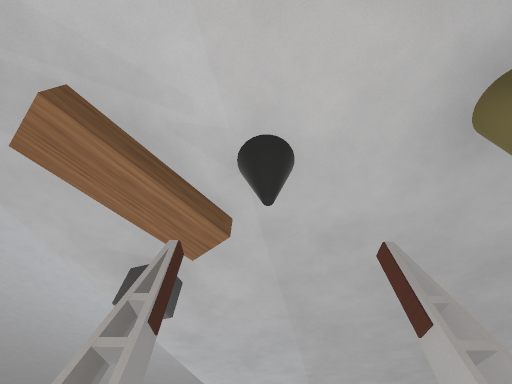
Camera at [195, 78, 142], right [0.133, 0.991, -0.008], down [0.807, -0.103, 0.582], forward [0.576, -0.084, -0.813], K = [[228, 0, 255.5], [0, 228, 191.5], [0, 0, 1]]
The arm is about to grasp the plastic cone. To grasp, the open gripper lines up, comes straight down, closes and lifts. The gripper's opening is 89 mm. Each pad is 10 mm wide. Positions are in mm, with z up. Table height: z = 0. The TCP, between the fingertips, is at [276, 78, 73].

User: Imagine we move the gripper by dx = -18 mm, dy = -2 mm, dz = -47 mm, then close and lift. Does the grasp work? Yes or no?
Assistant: No

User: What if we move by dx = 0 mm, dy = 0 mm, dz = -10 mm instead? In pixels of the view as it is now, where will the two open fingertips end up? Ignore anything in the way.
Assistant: [187, 231] and [370, 233]

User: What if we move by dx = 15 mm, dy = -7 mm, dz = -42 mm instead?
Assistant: [196, 212] and [335, 213]

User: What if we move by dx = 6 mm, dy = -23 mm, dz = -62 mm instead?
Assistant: [177, 187] and [305, 187]

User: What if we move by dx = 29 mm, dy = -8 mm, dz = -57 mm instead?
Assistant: [205, 214] and [327, 214]
